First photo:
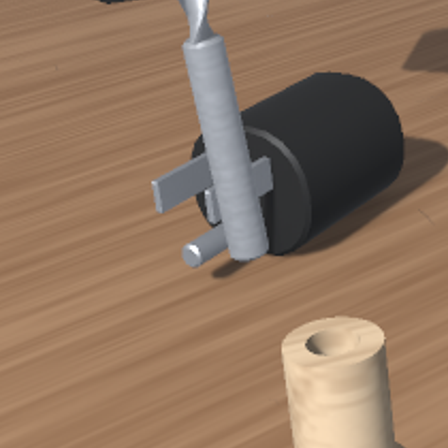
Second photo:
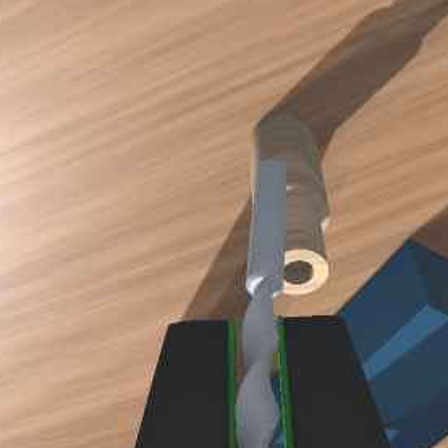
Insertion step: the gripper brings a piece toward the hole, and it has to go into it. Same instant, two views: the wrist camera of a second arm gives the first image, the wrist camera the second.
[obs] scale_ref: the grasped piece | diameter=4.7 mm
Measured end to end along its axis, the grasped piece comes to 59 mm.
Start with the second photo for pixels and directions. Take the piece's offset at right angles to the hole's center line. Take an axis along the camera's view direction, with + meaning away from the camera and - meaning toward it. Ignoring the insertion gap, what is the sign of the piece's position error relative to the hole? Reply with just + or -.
-

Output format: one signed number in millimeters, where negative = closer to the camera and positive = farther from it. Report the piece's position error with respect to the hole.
-22.8

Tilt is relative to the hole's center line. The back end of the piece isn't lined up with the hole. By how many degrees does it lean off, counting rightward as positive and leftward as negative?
-4°

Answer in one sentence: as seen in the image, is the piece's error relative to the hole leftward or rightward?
Its error is leftward.

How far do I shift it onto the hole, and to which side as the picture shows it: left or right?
2.7 mm to the right

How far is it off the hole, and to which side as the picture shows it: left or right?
2.7 mm to the left

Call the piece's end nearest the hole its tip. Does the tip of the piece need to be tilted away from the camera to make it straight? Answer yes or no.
no
